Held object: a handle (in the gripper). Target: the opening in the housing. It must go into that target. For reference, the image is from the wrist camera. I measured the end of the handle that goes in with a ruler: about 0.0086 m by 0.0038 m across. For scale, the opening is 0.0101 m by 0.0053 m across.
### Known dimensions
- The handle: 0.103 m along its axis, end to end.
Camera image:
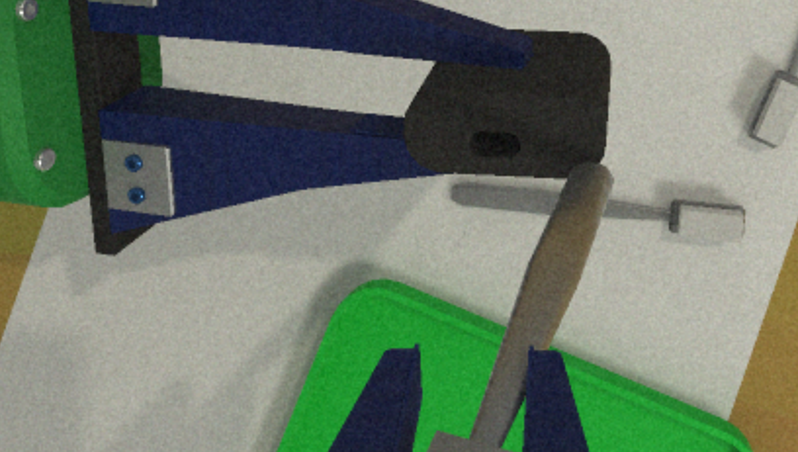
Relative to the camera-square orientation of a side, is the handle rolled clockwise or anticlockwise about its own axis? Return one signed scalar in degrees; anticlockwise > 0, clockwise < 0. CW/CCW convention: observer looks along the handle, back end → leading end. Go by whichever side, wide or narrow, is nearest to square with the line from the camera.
10

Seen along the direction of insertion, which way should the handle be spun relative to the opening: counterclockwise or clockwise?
It should be spun counterclockwise.

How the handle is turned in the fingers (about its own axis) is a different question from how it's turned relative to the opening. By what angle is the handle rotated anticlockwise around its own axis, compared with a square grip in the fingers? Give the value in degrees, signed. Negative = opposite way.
-8

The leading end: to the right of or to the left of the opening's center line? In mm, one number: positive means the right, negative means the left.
20.2

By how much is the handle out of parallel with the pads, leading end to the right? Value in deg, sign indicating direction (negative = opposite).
11
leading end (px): (595, 168)
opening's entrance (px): (494, 144)
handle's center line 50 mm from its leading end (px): (535, 317)
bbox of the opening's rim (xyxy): [469, 131, 520, 157]
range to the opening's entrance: 18.9 cm
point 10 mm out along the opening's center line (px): (487, 167)

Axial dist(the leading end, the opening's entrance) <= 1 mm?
yes
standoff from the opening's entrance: 0.5 mm
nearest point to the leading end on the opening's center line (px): (494, 145)
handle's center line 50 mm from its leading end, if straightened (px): (582, 320)
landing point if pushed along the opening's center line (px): (595, 167)
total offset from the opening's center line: 20.2 mm
